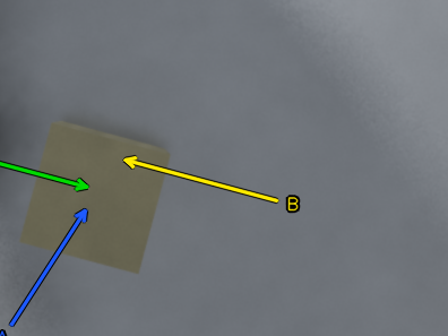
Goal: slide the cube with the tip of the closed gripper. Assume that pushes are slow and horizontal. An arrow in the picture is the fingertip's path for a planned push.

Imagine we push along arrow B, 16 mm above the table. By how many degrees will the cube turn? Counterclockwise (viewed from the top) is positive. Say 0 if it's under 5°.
53
